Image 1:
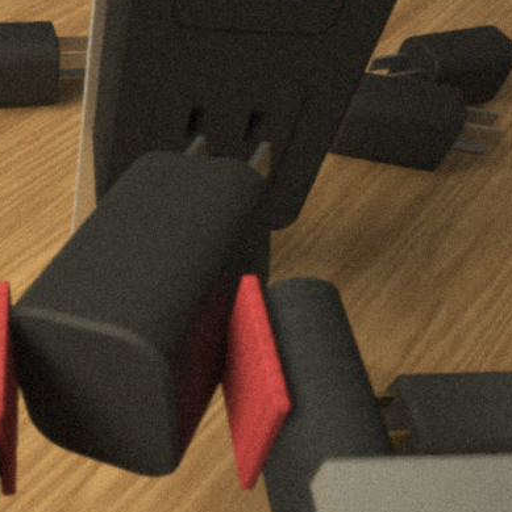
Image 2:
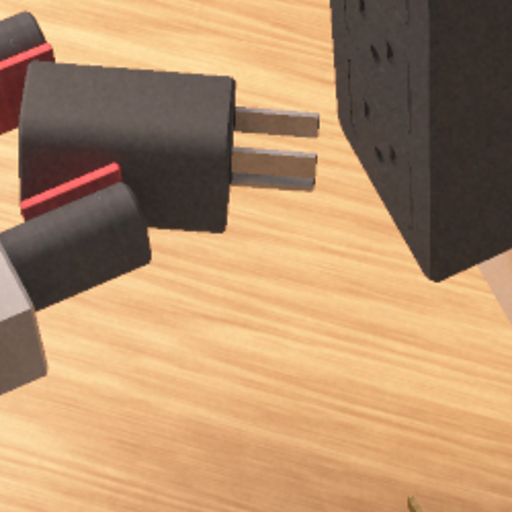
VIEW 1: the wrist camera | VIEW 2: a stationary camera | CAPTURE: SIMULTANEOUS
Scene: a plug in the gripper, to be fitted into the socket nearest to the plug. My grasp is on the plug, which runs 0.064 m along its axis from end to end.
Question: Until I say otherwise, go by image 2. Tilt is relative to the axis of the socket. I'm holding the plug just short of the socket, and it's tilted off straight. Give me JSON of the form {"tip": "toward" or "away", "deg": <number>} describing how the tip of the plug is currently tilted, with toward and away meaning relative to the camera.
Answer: {"tip": "toward", "deg": 10}
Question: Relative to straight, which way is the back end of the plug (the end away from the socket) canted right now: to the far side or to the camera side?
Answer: Far side
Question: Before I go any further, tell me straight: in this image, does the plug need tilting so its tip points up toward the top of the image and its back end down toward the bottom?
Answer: Yes
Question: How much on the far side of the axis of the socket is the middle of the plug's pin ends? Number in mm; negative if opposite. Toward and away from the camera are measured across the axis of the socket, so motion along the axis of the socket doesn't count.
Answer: -4.1
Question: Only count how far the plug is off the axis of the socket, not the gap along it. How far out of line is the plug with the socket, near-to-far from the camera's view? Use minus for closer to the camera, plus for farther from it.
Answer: -4.1 mm
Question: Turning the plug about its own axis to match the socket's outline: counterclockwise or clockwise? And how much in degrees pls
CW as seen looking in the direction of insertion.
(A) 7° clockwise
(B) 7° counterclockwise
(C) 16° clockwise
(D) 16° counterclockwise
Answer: C
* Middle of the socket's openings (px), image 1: (218, 144)
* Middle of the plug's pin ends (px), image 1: (234, 176)
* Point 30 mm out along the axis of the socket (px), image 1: (240, 245)
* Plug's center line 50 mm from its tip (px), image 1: (128, 338)
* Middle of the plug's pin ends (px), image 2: (316, 162)
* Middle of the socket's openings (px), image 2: (380, 145)
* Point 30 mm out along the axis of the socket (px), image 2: (259, 200)
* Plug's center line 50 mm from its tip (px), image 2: (88, 144)
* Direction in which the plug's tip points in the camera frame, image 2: [1.00, 0.07, 0.07]
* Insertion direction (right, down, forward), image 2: [0.89, -0.42, 0.18]
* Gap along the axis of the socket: 15.5 mm
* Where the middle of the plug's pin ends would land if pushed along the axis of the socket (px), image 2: (379, 134)
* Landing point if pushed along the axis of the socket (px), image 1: (222, 126)
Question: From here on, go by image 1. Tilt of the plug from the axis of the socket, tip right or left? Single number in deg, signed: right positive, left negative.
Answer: 25
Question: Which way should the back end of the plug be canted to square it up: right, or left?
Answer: It should be canted right.
